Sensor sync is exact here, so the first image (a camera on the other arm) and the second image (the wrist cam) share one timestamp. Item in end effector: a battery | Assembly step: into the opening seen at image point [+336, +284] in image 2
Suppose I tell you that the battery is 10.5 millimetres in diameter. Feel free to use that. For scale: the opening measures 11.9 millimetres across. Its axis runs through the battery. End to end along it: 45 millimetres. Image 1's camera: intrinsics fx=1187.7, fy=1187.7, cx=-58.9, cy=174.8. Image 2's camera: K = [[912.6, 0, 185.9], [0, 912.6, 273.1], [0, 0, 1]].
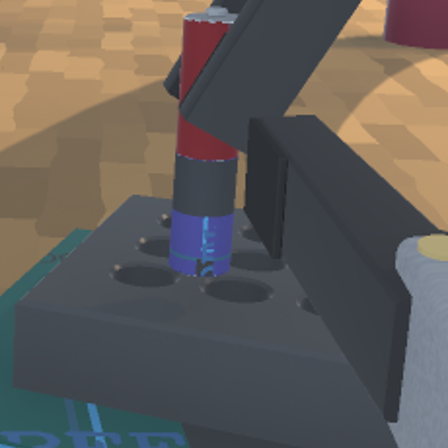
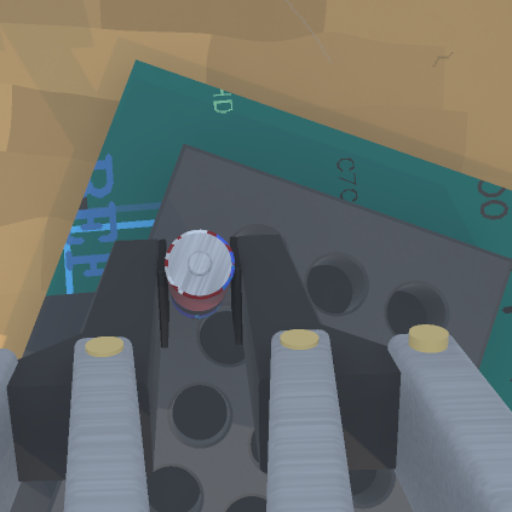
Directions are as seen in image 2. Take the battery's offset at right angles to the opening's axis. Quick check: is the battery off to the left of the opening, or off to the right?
It's off to the left.

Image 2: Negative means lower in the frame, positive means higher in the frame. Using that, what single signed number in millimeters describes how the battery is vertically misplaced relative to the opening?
-2 mm

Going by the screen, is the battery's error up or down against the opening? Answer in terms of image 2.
The error is down on the screen.
